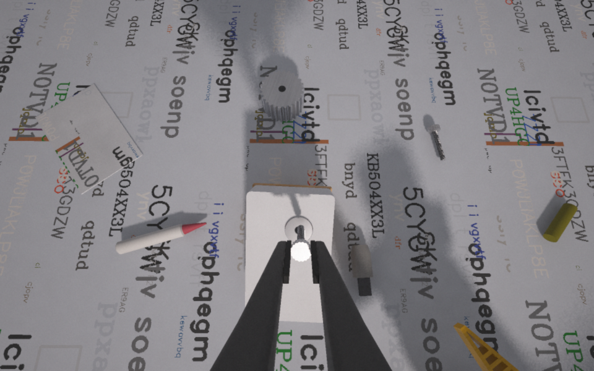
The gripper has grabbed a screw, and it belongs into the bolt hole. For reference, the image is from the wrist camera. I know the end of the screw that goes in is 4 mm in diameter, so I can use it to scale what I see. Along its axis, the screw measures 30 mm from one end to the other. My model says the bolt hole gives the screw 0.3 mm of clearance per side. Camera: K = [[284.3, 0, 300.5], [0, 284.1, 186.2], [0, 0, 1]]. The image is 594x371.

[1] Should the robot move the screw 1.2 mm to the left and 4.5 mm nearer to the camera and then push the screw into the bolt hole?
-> No. That move goes the wrong way. Swing the screw's back end 2 degrees nearer to the camera, pivoting on its tip. Move the screw 1.2 mm to the left and 4.5 mm further from the camera. Then push it straight in.
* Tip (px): (300, 227)
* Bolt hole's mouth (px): (298, 230)
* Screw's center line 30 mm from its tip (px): (300, 251)
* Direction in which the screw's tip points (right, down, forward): [0.00, -0.22, 0.98]
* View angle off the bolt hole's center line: 19 degrees
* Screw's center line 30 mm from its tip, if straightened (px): (300, 249)
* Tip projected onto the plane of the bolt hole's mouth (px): (301, 223)
